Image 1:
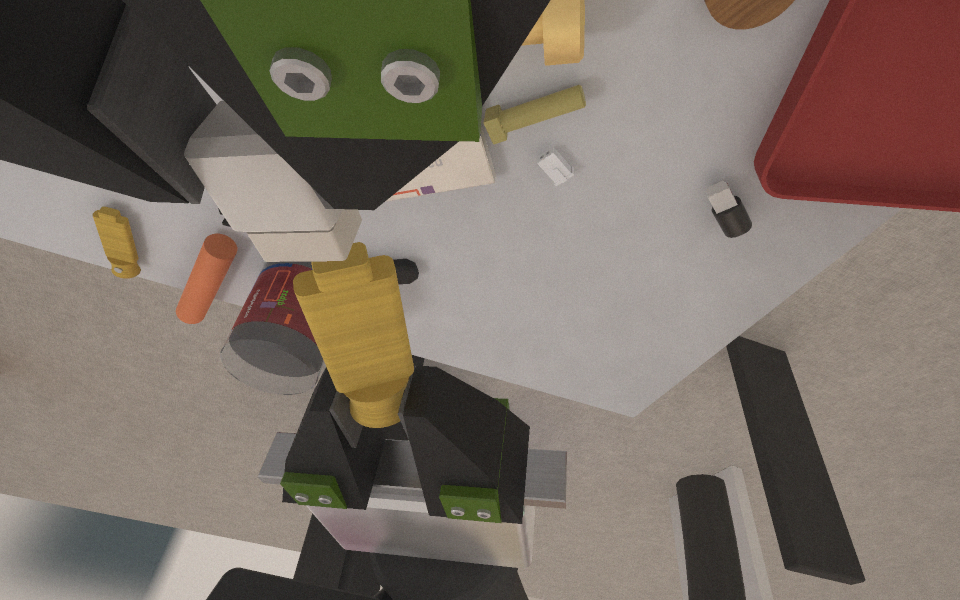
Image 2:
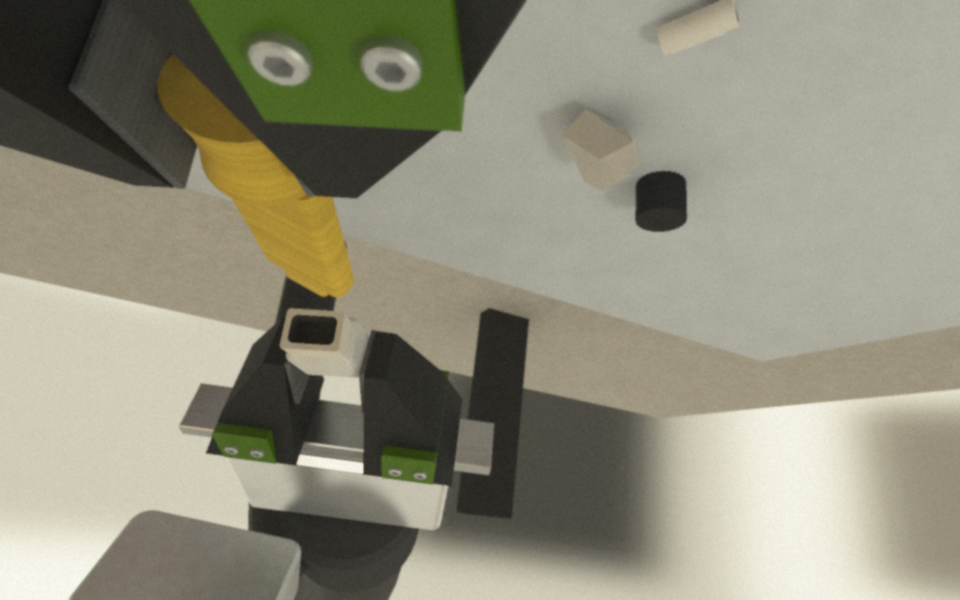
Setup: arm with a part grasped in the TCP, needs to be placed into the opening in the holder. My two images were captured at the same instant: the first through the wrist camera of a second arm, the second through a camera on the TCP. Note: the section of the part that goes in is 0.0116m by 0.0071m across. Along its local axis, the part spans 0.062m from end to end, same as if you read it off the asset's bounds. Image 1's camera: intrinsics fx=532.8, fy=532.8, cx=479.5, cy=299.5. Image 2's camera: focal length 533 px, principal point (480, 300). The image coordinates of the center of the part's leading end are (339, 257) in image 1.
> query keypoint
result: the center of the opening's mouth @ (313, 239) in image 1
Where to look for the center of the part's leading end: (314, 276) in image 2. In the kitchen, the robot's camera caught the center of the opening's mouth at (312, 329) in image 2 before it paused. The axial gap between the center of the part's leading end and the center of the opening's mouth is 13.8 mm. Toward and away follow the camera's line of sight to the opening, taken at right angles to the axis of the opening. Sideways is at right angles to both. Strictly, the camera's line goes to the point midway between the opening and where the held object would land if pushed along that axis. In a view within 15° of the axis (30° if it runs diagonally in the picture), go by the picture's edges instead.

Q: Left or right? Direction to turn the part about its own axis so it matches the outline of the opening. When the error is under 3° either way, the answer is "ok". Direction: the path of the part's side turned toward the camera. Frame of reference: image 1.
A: Left
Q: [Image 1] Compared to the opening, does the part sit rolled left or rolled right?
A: Right
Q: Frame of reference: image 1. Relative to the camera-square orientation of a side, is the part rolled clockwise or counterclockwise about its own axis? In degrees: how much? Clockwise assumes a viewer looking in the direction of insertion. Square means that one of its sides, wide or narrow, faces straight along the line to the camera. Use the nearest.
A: Counterclockwise, 4.4°
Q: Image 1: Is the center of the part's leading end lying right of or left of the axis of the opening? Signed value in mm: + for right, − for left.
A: 2.7
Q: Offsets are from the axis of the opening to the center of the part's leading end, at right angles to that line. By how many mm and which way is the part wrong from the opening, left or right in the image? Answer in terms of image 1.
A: 2.7 mm right
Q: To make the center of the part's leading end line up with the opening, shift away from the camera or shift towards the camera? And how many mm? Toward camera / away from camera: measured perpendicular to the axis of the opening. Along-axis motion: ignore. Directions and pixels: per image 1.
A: Towards, 9.3 mm
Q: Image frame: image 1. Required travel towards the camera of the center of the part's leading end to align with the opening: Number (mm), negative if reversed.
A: 9.3
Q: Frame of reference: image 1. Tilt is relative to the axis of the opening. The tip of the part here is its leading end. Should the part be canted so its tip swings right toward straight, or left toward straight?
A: Left
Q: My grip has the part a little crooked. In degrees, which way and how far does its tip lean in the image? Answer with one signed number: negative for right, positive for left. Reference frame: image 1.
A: -6.3°
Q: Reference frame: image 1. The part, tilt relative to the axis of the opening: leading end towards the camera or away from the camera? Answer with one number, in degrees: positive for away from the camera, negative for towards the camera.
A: -5.3
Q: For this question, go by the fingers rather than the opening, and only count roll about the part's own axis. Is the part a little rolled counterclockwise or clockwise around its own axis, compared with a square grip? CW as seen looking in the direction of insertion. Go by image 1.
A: Clockwise
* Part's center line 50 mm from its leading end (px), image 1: (376, 380)
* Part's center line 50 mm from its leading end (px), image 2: (256, 143)
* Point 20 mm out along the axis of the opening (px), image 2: (283, 301)
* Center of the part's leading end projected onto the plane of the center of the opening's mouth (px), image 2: (330, 297)
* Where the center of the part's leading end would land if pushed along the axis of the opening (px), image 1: (314, 205)
